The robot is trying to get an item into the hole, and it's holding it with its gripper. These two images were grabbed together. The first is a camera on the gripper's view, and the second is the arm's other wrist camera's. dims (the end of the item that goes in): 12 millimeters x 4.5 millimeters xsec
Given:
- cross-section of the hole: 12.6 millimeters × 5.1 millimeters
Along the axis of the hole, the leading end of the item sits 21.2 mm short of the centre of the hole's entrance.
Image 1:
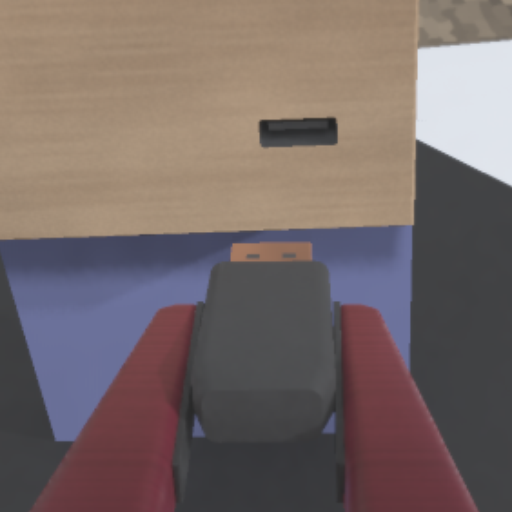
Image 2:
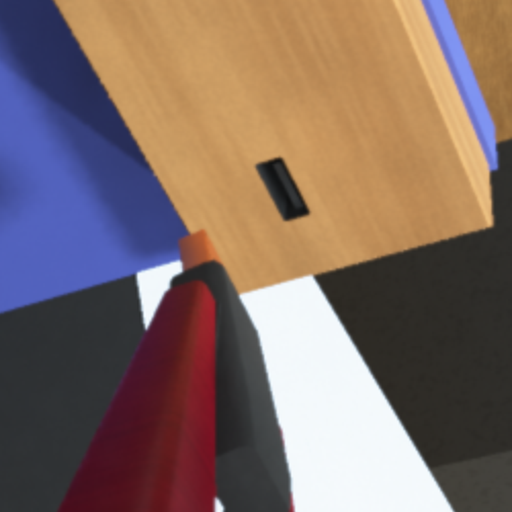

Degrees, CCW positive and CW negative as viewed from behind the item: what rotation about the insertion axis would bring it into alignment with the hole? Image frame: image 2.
2°

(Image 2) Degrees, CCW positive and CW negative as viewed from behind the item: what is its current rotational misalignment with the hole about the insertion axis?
-2°

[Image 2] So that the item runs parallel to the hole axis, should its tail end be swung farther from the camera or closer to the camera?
farther

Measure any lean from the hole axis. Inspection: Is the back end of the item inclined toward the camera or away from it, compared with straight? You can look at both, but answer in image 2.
The back end is inclined 8° toward the camera.

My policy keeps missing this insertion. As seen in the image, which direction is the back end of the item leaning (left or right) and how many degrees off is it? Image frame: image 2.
Right, 14 degrees
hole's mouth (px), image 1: [298, 132]
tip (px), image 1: [272, 256]
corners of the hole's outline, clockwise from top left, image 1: [258, 120], [337, 117], [337, 144], [260, 147]
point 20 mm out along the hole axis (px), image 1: [297, 204]
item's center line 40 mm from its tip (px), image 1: [264, 379]
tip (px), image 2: [206, 263]
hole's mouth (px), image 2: [283, 189]
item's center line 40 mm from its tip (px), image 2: [237, 441]
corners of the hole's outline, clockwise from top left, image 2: [253, 164], [281, 156], [311, 214], [284, 222]
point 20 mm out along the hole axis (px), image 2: [268, 264]
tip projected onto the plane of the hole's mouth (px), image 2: [226, 184]
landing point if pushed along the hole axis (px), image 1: [275, 178]
